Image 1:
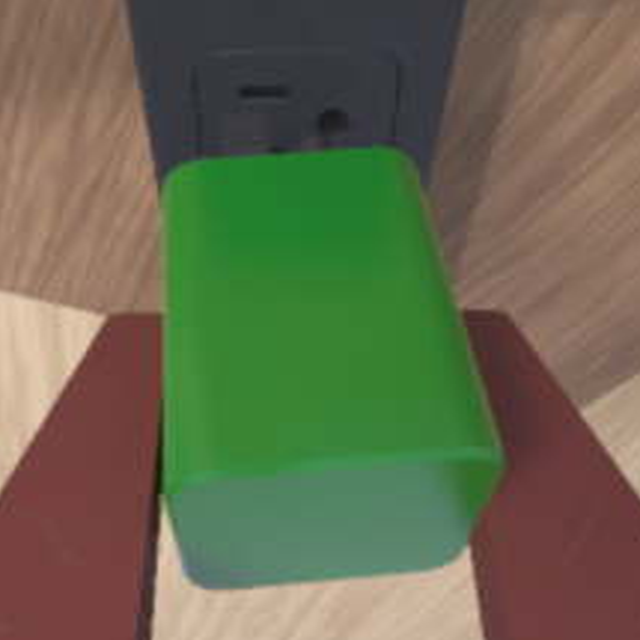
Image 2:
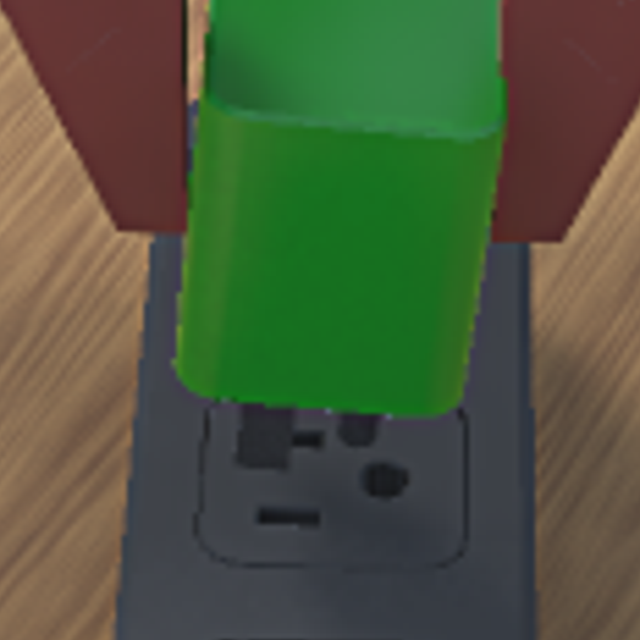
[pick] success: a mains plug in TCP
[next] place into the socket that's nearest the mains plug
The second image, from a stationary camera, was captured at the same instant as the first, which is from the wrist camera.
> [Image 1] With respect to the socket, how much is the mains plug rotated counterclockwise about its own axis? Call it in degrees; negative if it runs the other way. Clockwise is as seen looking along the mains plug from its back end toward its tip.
0

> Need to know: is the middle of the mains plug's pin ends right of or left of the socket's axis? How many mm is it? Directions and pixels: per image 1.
3 mm left

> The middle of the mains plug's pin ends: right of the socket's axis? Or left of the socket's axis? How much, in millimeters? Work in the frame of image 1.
3 mm left

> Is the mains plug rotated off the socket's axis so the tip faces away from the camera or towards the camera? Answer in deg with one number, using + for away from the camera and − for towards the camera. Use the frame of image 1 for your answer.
1

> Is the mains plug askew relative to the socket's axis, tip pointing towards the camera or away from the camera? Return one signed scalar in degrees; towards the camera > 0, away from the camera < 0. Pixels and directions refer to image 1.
-1

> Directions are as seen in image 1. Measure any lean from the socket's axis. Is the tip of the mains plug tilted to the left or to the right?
The tip is tilted to the left.

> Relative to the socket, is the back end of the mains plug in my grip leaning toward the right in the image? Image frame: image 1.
Yes

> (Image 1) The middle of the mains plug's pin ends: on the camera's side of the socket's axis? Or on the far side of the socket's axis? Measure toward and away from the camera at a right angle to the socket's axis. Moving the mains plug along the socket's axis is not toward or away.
Camera's side

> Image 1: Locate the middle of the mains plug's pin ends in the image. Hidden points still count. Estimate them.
(276, 146)

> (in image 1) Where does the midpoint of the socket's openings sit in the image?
(296, 124)

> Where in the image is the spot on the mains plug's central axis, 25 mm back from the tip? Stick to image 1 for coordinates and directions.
(294, 272)

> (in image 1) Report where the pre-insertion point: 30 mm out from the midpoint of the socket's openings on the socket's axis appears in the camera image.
(302, 273)

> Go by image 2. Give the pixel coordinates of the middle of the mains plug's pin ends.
(306, 432)

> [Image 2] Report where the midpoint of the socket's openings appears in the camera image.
(334, 477)

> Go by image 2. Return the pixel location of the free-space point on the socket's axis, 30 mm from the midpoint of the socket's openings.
(336, 291)

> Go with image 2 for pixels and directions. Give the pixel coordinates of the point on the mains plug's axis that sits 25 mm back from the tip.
(327, 274)

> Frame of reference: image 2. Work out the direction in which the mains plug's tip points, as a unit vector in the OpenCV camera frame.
[-0.09, 0.78, 0.62]

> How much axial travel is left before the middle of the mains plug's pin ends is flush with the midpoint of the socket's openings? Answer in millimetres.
6 mm

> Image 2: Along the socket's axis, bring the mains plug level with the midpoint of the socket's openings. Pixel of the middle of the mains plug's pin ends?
(306, 470)

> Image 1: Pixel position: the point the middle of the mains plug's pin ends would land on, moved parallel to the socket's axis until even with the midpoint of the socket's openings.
(275, 119)

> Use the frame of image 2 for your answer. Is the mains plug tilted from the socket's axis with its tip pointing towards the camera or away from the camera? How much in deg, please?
1° towards
